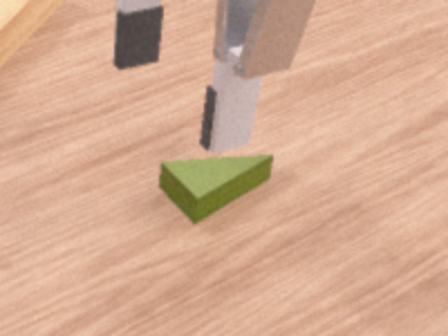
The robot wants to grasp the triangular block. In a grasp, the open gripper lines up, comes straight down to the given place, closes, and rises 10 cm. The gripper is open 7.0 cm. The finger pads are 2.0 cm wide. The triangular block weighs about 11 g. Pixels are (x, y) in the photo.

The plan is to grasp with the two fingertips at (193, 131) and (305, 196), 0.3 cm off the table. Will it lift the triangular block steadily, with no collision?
Yes.
